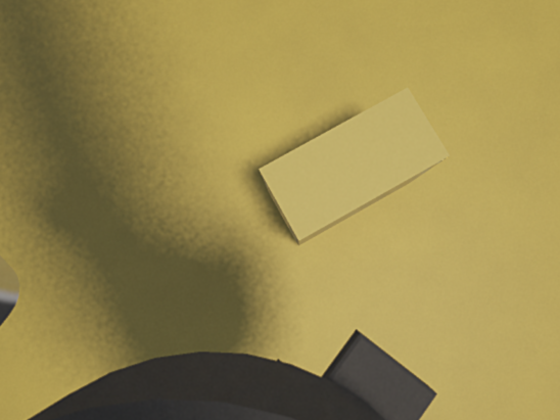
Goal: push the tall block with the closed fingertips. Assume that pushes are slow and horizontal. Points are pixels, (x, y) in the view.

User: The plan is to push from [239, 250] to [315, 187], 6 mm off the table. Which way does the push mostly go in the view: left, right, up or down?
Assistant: right

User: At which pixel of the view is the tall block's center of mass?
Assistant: [345, 177]

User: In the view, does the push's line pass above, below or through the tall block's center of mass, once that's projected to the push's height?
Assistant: Above it

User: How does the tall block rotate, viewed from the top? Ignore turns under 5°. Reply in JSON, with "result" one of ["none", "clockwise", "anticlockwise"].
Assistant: {"result": "clockwise"}
